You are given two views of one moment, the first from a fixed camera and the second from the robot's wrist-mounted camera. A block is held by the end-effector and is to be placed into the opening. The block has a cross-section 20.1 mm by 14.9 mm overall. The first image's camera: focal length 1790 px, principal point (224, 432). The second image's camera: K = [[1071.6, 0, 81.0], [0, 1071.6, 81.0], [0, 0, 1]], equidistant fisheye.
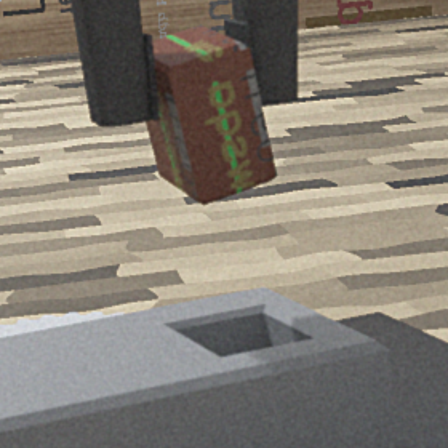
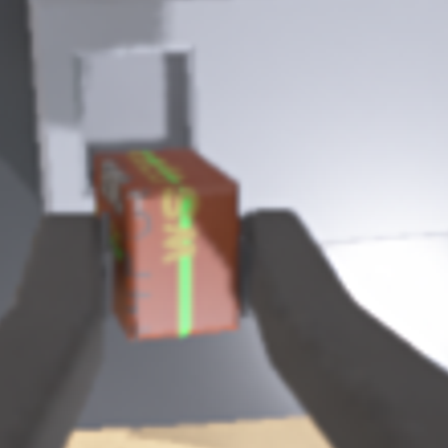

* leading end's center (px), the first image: (218, 180)
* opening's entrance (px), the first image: (244, 329)
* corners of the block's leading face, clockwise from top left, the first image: (167, 180), (231, 157), (271, 181), (204, 205)
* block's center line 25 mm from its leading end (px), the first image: (186, 45)
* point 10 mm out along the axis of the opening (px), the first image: (240, 275)
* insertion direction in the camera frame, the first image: [0.08, 0.94, 0.33]
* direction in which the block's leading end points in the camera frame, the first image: [0.22, 0.86, 0.46]
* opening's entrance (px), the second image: (136, 122)
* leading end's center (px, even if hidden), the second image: (142, 214)
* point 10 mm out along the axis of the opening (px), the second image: (139, 138)
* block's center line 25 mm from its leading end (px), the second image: (186, 264)
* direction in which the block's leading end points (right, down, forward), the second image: [-0.17, -0.14, 0.98]
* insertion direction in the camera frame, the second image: [0.02, -0.23, 0.97]
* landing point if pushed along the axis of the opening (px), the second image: (136, 163)
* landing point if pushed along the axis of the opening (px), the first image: (229, 319)
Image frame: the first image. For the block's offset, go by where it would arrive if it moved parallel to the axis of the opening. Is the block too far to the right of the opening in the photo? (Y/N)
N
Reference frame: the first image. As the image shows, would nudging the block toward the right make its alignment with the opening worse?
No
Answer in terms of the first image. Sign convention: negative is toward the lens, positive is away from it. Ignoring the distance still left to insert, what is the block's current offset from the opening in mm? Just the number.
7
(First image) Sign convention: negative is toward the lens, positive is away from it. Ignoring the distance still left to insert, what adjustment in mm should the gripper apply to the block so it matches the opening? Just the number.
-7
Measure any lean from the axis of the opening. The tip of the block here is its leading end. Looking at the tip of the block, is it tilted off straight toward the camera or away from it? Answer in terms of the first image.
Away
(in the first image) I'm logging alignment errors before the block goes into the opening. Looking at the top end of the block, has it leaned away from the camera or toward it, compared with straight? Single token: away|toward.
toward
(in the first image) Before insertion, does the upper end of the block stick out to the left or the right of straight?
left
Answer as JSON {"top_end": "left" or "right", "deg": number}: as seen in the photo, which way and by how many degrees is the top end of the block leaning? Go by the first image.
{"top_end": "left", "deg": 8}
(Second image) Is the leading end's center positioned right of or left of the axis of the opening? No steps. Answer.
left
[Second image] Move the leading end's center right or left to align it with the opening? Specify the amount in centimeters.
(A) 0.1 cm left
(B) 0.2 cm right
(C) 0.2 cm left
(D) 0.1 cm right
D
